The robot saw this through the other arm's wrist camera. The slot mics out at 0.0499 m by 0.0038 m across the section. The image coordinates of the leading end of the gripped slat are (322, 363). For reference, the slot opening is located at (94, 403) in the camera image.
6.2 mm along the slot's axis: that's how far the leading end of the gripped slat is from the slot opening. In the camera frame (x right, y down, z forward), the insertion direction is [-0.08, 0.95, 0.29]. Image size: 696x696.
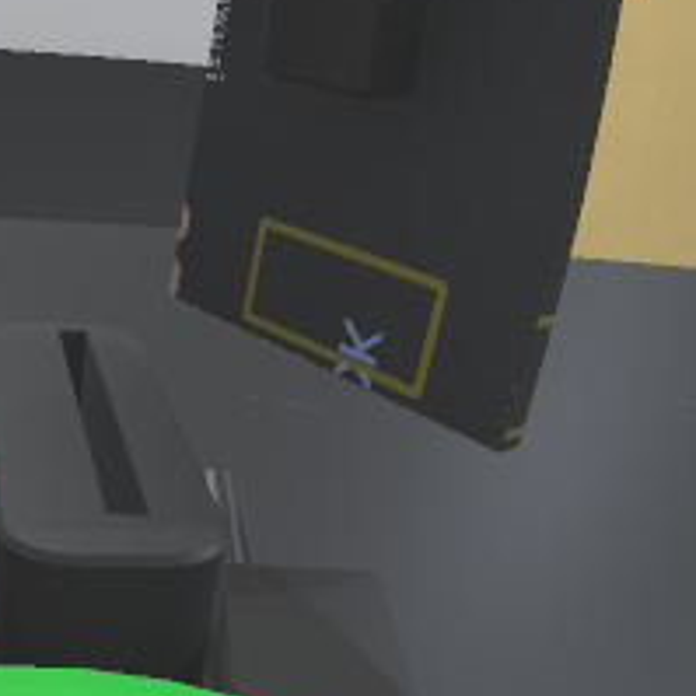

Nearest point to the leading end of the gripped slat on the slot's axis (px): (99, 350)
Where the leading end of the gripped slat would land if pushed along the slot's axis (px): (314, 414)
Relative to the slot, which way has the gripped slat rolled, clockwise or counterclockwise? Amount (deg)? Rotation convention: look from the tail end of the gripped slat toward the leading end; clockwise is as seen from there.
29° counterclockwise
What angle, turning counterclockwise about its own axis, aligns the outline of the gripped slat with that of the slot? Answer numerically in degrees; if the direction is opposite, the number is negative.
-29
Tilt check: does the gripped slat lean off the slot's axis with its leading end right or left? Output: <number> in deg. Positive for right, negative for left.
-4
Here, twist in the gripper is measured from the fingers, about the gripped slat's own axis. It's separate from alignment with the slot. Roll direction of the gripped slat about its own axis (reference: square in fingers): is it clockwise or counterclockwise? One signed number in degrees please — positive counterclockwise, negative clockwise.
0
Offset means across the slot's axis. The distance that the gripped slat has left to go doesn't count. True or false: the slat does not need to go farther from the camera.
True
